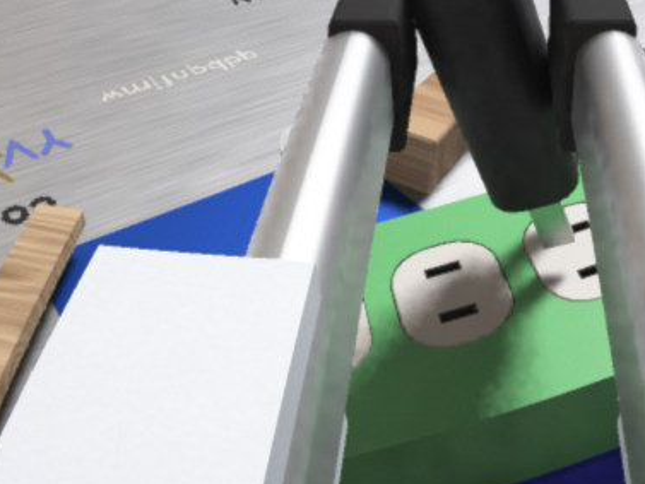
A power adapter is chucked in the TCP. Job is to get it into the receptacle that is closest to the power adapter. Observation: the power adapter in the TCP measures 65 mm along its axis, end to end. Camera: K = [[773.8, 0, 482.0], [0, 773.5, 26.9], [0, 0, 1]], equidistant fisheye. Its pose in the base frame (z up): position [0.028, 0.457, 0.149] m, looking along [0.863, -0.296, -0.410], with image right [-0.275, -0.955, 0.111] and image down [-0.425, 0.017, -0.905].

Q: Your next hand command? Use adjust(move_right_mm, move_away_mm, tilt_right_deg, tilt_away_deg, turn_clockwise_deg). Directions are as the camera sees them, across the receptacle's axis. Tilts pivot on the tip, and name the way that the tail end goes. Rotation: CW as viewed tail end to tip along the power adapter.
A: adjust(5.0, -3.4, 10, 3, -16)

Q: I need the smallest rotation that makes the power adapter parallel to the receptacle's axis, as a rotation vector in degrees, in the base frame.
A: [10, 0, 0]

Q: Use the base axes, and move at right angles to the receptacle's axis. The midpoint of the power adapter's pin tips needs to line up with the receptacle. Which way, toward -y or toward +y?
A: -y

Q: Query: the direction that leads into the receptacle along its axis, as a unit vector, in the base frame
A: [0.00, -0.26, -0.97]

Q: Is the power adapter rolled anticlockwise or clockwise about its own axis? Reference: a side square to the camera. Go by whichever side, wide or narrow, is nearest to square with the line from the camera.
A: clockwise

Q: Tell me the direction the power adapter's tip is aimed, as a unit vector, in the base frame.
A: [0.00, -0.42, -0.91]

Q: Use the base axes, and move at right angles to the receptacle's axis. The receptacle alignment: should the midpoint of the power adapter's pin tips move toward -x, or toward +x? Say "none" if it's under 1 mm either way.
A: -x

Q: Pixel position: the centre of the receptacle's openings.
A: (584, 248)

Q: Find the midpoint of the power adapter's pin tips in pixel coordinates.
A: (557, 221)

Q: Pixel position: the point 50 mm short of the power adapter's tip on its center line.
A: (481, 17)

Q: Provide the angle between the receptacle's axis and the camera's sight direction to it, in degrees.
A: 44.6°

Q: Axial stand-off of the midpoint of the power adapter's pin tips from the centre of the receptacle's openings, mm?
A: 5.2 mm

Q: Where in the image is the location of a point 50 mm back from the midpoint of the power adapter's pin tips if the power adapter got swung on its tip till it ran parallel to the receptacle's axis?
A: (530, 0)

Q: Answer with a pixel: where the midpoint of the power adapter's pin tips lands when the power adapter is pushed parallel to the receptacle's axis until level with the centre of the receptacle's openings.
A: (559, 239)
